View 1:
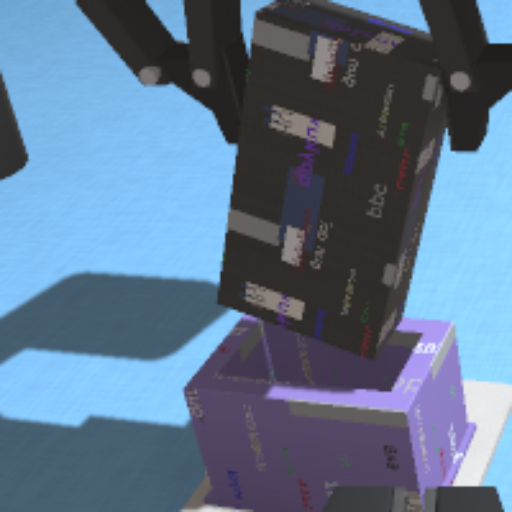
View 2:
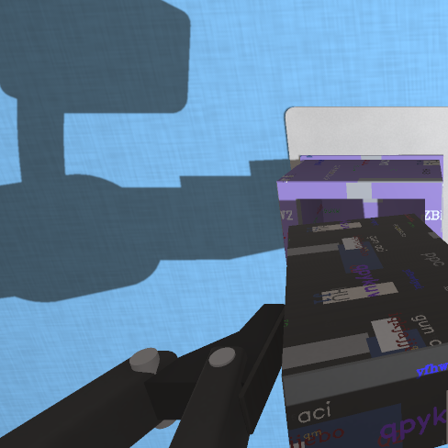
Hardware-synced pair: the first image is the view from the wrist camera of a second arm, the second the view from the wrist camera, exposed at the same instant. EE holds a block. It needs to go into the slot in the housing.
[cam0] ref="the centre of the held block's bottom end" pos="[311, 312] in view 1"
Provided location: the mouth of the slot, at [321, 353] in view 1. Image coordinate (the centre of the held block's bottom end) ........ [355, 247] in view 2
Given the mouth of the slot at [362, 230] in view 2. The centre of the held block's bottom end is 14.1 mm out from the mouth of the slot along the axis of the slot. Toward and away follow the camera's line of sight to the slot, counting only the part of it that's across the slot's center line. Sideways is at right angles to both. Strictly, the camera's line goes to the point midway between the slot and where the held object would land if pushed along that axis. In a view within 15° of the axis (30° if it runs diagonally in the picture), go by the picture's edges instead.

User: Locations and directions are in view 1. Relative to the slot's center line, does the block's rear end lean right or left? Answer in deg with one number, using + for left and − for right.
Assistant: -18
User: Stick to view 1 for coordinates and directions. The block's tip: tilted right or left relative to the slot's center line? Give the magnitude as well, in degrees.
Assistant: 18° left
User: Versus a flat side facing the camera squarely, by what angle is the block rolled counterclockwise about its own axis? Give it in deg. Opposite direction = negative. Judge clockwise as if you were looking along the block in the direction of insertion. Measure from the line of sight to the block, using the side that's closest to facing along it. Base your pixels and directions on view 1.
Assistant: -18
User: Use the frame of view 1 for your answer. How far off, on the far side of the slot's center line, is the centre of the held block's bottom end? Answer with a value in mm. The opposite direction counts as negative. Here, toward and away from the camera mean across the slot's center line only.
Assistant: -0.5
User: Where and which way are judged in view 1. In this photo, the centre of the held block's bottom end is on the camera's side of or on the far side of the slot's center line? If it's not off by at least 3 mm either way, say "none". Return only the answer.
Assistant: none
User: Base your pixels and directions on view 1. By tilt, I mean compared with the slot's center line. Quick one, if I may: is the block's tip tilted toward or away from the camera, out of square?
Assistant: Away
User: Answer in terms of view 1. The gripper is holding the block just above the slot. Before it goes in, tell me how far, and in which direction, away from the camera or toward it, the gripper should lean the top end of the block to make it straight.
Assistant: 5 degrees, away from the camera
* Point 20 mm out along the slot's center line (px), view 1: [309, 293]
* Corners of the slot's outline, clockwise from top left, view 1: [261, 319], [423, 332], [390, 392], [217, 374]
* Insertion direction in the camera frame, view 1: [0.10, 0.88, 0.46]
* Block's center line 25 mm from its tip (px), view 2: [367, 273]
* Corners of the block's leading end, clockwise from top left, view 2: [288, 225], [413, 213], [414, 266], [294, 282]
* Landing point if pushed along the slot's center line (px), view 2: [361, 232]
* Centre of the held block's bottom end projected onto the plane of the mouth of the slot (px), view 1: [319, 354]
